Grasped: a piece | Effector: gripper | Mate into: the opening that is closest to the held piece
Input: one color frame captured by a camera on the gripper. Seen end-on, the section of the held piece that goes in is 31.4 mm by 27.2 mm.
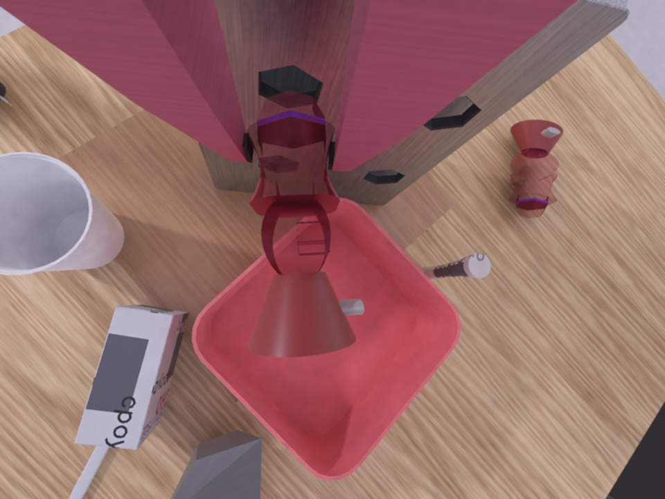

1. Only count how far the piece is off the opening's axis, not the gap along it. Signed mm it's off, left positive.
-0.9 mm

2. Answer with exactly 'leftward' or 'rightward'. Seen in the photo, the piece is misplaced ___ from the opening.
rightward

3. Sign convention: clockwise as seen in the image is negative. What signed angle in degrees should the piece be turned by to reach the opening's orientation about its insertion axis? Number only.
-8

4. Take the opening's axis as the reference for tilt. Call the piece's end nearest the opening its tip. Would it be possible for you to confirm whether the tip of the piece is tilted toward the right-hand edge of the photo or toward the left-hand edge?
It is tilted toward the left-hand edge.

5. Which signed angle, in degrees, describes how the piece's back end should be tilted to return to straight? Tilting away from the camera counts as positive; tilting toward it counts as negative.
-3°

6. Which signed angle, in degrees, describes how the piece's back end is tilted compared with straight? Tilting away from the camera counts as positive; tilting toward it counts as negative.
+3°

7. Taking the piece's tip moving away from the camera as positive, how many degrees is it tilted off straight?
-3°

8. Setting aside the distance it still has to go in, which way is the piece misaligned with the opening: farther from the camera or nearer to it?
Nearer

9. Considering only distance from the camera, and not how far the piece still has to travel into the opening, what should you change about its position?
Move it farther from the camera
